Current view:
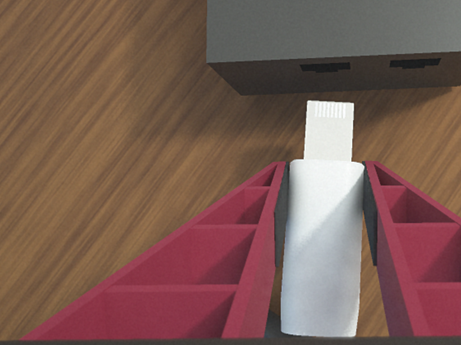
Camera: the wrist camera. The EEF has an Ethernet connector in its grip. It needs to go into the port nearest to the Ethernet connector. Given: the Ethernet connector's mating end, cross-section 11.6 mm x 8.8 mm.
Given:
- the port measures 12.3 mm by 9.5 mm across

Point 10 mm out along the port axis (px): [326, 106]
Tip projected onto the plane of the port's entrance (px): [329, 72]
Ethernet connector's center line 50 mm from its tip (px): [319, 311]
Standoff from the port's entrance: 8.4 mm

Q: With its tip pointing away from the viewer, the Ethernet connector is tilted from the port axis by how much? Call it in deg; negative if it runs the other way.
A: 1
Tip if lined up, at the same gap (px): [326, 100]
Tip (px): [330, 104]

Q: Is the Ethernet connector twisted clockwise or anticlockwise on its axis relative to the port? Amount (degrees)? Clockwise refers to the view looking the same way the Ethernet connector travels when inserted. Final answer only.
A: Clockwise, 4°

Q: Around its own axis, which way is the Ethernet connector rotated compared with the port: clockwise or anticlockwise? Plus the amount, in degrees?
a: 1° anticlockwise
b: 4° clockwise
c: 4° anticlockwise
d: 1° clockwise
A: b
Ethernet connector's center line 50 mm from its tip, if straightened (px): [337, 310]

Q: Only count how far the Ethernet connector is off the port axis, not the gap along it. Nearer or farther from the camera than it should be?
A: farther

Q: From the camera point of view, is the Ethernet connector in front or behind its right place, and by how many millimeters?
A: Behind, 5.8 mm

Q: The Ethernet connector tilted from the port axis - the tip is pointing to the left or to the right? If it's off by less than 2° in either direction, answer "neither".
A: Right
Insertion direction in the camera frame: [-0.03, -0.98, 0.21]
